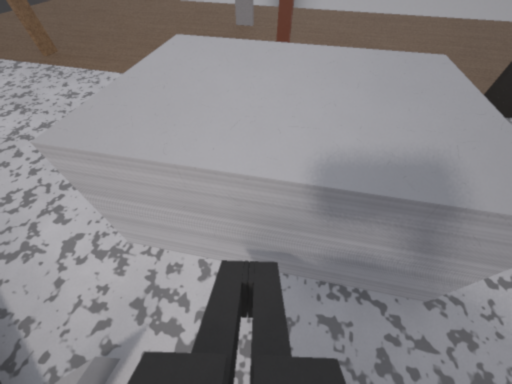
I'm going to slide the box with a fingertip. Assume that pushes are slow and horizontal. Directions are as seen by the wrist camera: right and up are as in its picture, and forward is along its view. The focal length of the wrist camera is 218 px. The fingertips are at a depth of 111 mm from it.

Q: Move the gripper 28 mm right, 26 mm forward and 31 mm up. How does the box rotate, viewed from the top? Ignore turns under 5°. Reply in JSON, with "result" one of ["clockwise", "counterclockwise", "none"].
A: {"result": "counterclockwise"}

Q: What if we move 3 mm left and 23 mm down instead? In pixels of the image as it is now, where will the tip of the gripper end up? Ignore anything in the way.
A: (243, 321)

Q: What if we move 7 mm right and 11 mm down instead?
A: (263, 297)

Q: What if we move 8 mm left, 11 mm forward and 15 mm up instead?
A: (235, 241)

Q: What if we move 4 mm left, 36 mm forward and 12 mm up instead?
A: (244, 238)

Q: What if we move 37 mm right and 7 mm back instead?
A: (327, 282)

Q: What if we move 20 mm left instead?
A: (209, 276)
